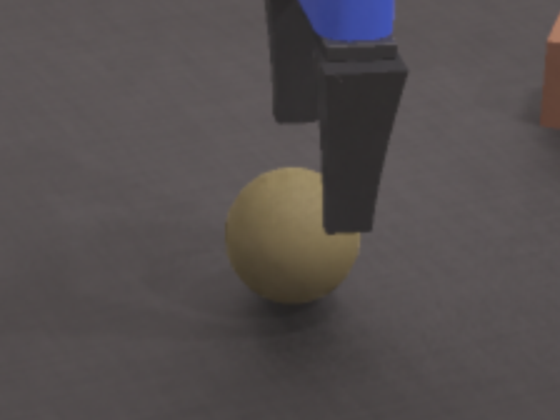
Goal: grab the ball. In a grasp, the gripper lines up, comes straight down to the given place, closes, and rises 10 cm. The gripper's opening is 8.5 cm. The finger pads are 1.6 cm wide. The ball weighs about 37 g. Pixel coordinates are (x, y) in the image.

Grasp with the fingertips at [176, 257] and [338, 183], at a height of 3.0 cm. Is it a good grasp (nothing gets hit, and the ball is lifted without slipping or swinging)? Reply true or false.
true
